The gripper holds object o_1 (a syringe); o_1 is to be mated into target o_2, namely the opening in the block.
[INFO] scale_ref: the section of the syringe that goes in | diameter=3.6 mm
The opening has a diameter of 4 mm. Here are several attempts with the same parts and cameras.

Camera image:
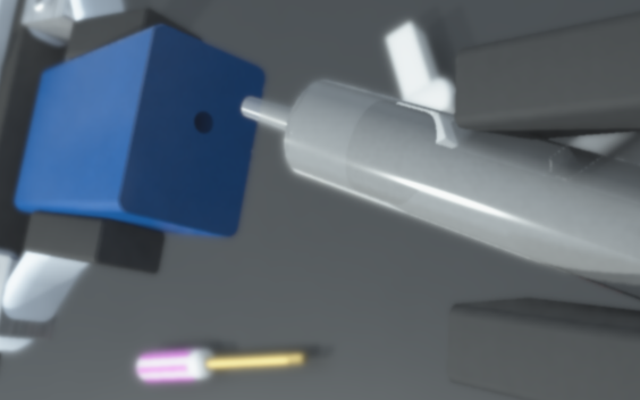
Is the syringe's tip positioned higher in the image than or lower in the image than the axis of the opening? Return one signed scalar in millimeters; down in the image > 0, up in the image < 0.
-1

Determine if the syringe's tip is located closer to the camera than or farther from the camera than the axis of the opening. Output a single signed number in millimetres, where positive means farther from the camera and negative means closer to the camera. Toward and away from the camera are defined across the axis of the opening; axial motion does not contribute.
-7

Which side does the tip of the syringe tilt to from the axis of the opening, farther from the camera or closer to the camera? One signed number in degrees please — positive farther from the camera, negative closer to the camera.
-12

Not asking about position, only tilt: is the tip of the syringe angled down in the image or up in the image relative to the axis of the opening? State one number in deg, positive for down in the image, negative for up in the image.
-21

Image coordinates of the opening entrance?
[203, 122]

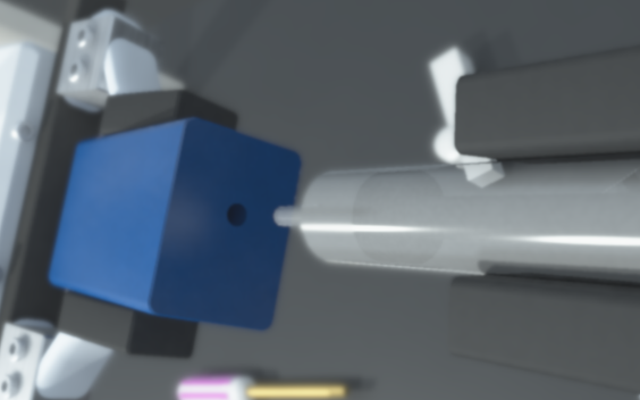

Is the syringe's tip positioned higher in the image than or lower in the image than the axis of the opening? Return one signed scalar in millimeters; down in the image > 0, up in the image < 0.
0

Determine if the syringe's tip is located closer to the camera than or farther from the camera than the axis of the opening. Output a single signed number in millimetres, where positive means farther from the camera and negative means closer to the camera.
1

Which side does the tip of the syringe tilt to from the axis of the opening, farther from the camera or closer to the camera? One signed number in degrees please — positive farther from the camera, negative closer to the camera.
-5

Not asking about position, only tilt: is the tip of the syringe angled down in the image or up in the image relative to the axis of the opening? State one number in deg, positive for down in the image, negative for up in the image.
0

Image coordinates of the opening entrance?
[237, 214]

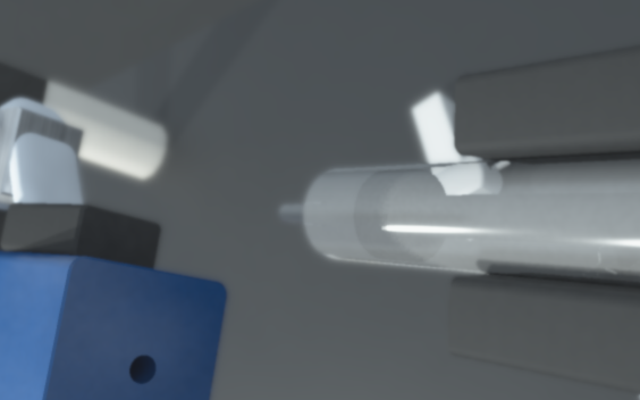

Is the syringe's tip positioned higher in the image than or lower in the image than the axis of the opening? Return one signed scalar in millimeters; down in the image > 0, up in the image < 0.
-25

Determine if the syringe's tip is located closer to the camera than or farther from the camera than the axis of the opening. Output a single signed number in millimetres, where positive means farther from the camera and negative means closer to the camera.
21

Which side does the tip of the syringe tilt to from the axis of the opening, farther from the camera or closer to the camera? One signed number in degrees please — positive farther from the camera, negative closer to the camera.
-4

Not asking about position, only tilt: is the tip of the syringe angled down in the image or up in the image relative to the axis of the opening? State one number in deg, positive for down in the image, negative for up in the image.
-2

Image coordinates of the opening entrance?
[142, 369]

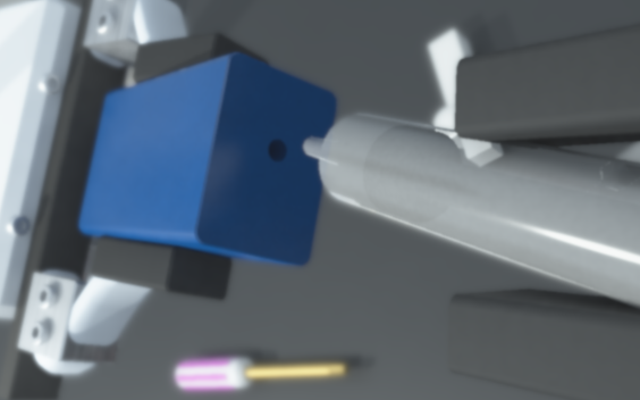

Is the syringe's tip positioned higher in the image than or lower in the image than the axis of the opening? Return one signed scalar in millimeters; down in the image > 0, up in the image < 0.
0

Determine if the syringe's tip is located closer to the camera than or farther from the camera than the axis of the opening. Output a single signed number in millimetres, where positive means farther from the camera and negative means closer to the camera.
-1

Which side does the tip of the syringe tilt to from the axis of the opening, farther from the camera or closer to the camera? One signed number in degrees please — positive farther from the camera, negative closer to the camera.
6

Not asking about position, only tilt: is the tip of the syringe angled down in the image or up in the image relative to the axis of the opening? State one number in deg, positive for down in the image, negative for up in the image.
-12

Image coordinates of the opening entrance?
[277, 150]

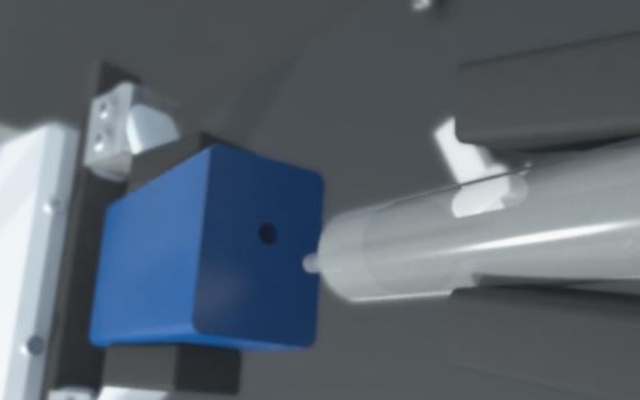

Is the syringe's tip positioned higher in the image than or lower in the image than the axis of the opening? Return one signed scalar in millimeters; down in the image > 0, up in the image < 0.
7

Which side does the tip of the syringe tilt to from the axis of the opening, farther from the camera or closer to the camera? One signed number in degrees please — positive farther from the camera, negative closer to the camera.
2

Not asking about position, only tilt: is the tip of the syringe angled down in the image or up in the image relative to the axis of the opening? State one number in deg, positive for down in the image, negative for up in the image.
-2

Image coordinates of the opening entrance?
[268, 233]

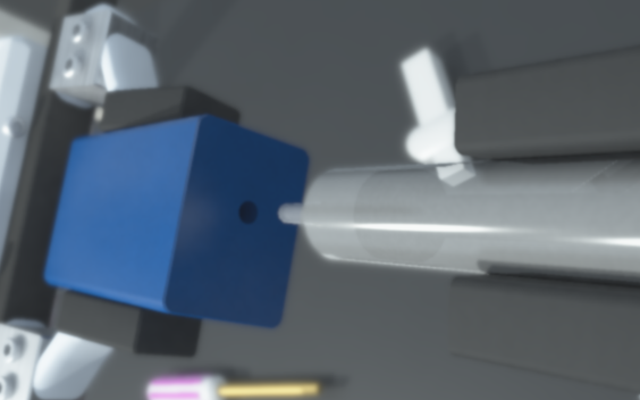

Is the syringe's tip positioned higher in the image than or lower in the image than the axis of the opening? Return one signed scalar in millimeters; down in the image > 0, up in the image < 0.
0

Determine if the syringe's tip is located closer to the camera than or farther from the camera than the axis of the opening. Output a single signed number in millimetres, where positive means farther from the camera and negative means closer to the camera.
0

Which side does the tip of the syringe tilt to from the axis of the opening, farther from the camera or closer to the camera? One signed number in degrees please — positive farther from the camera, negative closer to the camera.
0

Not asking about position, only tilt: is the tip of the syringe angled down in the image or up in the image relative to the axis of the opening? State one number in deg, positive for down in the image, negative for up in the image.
0

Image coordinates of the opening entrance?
[248, 212]

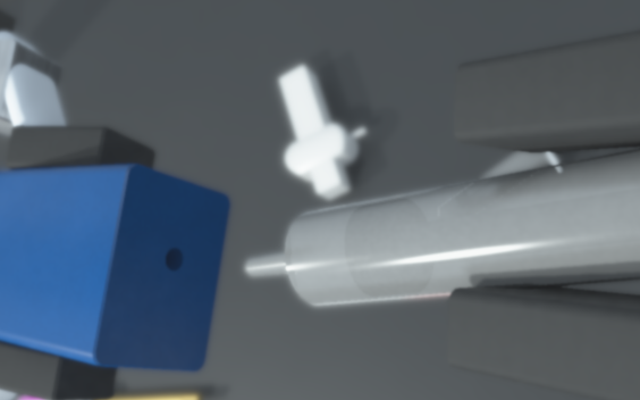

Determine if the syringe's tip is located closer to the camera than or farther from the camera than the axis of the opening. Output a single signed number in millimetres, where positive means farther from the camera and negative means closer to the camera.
-2

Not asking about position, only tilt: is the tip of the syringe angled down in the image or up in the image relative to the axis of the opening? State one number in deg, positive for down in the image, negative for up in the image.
9

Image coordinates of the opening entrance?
[174, 259]

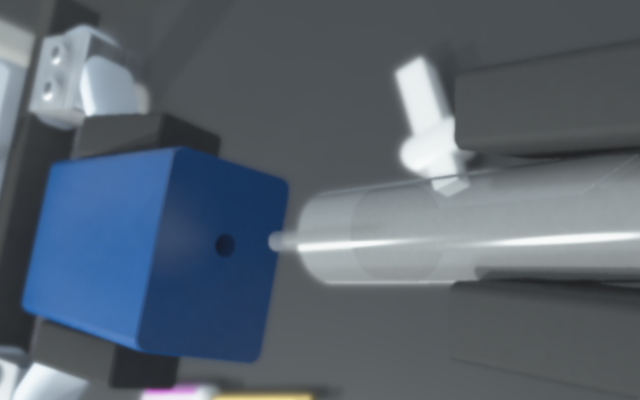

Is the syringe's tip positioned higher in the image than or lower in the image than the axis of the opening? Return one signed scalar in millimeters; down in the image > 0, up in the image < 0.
-1

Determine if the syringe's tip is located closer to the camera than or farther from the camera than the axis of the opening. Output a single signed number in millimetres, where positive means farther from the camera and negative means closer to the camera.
2

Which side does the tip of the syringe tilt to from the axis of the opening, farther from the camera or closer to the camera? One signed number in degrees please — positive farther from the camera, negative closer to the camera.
-3

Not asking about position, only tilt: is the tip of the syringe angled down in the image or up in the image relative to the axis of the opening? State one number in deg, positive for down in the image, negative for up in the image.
5

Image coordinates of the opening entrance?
[225, 245]
